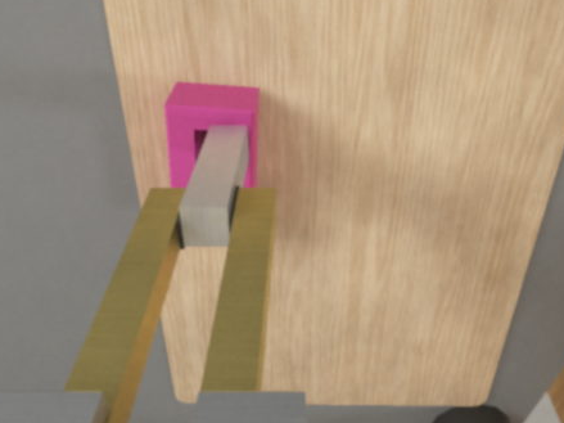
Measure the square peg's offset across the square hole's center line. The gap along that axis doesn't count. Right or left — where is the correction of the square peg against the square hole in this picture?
Left
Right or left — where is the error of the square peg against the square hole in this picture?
Right
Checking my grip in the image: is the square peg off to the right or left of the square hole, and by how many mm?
Right, 5 mm
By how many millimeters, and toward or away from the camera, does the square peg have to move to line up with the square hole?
7 mm away from the camera.
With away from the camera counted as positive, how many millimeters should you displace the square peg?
7 mm
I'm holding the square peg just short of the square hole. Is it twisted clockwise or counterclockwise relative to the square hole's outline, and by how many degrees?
Counterclockwise, 4 degrees.
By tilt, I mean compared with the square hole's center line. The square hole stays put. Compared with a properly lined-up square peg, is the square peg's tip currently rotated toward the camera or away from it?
The tip is rotated 2° away from the camera.
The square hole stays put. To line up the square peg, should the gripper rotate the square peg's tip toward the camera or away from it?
Rotate the tip 2° toward the camera.
